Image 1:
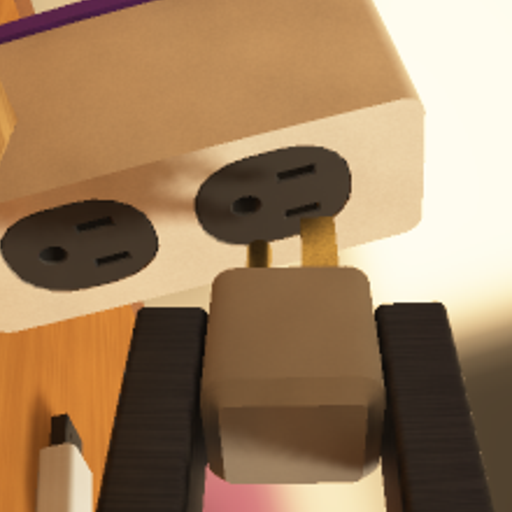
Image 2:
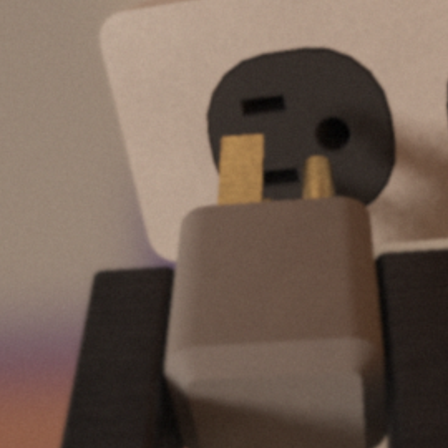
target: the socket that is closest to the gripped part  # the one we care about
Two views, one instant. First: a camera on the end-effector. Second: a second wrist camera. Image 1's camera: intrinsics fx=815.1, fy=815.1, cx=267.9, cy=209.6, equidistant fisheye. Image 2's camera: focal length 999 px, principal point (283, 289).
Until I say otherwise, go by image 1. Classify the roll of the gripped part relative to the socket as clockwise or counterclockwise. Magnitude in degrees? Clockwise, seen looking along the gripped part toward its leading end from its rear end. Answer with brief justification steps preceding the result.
Across its leading end, its midline runs from (247, 248) to (332, 246)
Matched to the socket, that would run from (247, 253) to (332, 241)
So it's rolled about 8° clockwise
=> clockwise, 8 deg

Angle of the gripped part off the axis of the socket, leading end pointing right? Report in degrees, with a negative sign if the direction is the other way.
8

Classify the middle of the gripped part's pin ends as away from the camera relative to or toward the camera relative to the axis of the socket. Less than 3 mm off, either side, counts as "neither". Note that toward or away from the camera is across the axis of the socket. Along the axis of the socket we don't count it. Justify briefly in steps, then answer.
Image 1: leading end at (290, 247), socket at (274, 199)
Image 2: leading end at (280, 168), socket at (299, 138)
Let g be the gap along the axis, d the offset away from image 1's camera, and s the offset to the right in image 1
s ≈ 0.4 mm
In image 1 it looks 9.8 mm out along the axis: 0.8 g + 0.6 d = 9.8
In image 2 it looks 5.5 mm out along the axis: 0.35 g - 0.6 d + 0.72 s = 5.5
Solving: g = 13.1 mm, d = -1.1 mm
=> neither

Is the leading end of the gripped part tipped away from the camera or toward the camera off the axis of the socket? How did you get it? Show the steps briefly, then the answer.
If it were straight, the gripped part would be seen about 57° from end-on
It's seen about 35° from end-on
Its rear end leans 57 - 35 = 22° toward the camera, so its leading end points away from the camera
=> away

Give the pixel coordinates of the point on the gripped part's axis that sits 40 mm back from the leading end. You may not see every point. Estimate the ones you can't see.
(292, 398)

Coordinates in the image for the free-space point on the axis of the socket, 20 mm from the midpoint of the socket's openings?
(297, 281)

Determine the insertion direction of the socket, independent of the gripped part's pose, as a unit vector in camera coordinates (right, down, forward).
[-0.21, -0.78, 0.59]

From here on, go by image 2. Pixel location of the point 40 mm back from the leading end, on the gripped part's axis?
(279, 360)

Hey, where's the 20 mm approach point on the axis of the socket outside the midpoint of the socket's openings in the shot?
(269, 174)

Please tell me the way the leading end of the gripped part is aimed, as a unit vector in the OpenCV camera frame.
[0.00, -0.70, 0.71]

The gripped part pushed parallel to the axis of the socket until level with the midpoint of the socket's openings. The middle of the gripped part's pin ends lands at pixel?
(298, 145)

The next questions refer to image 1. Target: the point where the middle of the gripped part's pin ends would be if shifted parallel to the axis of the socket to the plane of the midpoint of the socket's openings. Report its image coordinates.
(275, 195)

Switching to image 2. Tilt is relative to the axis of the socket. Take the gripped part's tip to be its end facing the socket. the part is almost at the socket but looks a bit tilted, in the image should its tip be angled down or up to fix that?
its tip should be angled down.

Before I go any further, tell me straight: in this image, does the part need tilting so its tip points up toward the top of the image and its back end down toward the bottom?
No

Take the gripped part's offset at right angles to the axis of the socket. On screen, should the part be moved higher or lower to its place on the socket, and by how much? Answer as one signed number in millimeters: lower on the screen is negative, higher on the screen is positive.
+1.2 mm

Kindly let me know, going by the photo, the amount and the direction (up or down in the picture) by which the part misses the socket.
Down, 1.2 mm
